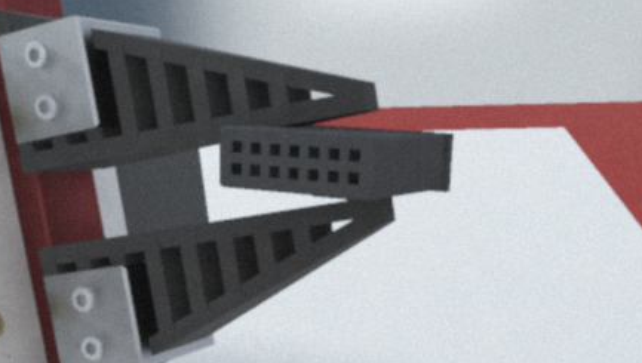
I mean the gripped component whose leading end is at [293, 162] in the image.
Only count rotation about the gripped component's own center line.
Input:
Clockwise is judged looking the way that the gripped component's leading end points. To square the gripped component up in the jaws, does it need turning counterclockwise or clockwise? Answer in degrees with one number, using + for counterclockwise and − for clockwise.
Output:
-13
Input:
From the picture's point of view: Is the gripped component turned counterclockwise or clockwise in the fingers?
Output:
Clockwise
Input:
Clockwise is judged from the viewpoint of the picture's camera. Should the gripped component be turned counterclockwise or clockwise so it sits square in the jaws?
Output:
Counterclockwise
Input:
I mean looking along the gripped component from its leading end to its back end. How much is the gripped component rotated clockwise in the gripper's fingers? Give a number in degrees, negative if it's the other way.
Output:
13
